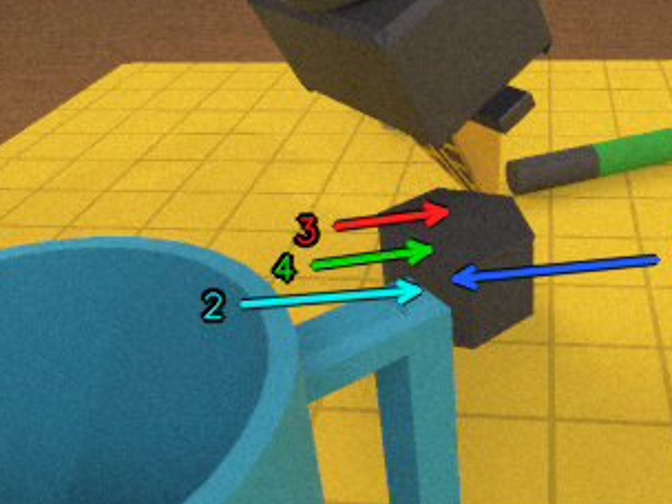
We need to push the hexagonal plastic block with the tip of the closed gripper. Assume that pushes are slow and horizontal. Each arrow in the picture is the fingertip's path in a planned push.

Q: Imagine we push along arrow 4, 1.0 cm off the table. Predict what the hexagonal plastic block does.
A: It slides, and turns clockwise by about 20° (seen from above).
